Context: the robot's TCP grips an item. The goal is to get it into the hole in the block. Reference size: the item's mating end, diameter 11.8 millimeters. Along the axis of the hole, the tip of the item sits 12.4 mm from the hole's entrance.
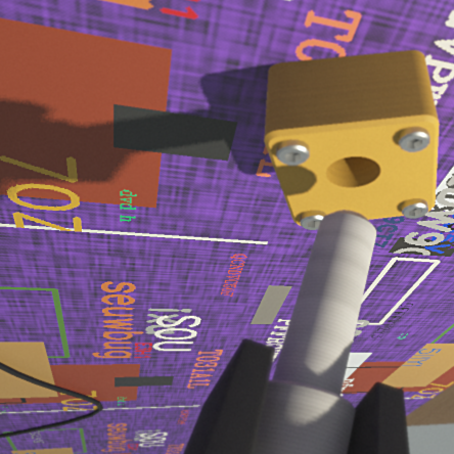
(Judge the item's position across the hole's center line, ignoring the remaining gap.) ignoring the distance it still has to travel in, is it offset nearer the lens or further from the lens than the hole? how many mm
nearer the lens, 0.8 mm
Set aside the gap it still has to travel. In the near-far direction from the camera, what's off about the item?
It's too near the camera.
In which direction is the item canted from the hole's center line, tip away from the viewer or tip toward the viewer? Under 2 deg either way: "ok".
ok
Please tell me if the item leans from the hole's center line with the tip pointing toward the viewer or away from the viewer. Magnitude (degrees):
away, 1 deg
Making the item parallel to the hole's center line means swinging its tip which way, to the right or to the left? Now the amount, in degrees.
left, 16 deg
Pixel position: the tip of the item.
(350, 220)
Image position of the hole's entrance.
(353, 172)
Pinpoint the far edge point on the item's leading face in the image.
(351, 229)
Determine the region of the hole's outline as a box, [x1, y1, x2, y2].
[325, 156, 380, 187]
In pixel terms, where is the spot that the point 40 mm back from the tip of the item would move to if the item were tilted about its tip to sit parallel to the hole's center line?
(364, 440)
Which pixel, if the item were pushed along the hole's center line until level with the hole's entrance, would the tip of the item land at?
(347, 170)
